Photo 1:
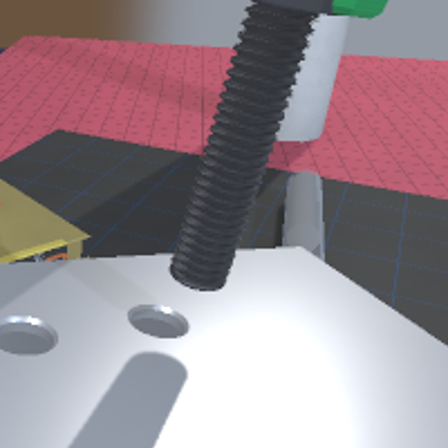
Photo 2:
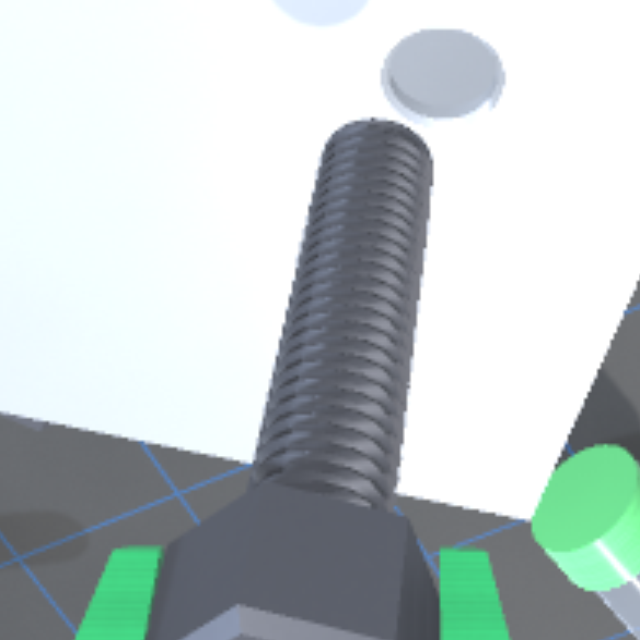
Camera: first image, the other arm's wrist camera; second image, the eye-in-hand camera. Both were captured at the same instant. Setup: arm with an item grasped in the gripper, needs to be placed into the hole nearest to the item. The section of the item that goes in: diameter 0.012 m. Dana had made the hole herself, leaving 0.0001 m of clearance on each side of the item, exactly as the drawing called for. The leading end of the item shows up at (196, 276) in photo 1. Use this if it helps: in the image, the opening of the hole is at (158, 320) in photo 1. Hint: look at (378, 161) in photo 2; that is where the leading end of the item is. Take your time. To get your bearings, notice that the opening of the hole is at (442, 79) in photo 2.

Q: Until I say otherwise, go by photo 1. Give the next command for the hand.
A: Tilt the item's rear end 3 degrees left and 2 degrees away from the camera, pivoting on its tip. Move the item 5 mm left and 4 mm away from the camera. Then push it straight in.

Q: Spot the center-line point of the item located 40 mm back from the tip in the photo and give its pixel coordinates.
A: (263, 71)

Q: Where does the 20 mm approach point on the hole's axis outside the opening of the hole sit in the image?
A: (178, 237)

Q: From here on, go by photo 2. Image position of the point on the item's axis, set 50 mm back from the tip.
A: (308, 572)

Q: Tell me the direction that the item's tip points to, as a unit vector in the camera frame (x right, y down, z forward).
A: [0.08, -0.49, 0.87]

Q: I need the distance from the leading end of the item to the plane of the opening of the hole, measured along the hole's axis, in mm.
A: 14 mm

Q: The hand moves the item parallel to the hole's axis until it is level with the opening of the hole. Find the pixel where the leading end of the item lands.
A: (384, 82)

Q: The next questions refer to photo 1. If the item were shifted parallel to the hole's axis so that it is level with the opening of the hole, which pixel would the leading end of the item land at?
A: (181, 335)

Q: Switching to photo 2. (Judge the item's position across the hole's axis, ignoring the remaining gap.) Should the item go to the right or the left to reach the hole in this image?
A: The right

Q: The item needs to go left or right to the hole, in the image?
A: Right
